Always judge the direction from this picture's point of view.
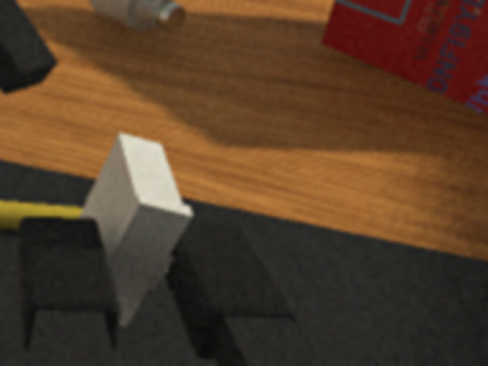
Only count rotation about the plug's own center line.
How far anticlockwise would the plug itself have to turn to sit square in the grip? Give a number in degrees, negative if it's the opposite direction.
15
